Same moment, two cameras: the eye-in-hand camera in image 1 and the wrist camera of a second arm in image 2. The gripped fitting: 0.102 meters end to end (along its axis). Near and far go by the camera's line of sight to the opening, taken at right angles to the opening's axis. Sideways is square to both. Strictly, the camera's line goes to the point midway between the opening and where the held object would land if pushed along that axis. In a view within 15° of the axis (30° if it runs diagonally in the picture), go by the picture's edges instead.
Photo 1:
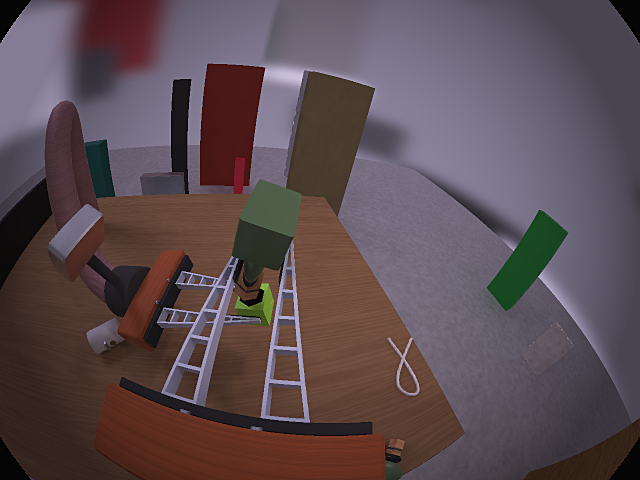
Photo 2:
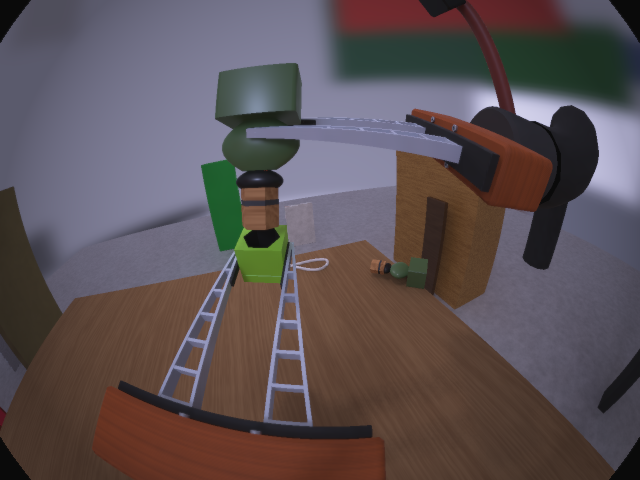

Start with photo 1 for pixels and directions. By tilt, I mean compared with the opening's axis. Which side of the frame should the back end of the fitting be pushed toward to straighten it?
Left
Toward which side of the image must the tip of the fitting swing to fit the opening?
Right
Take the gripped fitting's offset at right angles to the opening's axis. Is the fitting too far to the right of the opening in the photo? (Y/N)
N
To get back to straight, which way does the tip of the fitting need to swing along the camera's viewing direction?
Toward the camera
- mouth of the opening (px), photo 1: (251, 295)
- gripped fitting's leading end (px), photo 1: (246, 290)
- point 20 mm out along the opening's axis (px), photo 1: (246, 282)
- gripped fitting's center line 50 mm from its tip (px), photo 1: (256, 256)
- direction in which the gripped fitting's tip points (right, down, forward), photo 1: [-0.39, 0.69, 0.61]
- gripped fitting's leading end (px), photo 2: (260, 226)
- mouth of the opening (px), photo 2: (261, 236)
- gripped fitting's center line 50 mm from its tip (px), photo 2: (259, 149)
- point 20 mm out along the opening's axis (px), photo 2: (257, 212)
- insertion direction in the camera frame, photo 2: [0.00, 0.78, 0.62]
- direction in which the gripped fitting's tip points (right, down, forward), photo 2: [-0.01, 0.97, 0.23]
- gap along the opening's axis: 1.0 cm
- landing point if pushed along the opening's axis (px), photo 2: (262, 239)
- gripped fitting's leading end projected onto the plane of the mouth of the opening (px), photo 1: (249, 296)
